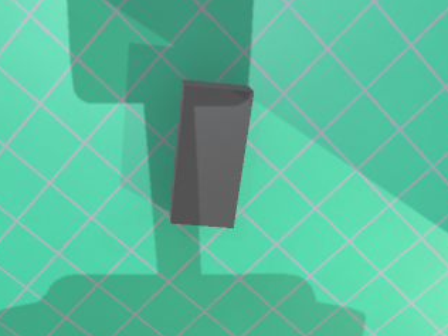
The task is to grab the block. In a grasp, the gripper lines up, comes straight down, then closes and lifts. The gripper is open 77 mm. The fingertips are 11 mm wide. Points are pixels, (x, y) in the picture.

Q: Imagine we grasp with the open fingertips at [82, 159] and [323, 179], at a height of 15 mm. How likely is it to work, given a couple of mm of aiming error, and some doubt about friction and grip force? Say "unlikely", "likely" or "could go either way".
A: unlikely
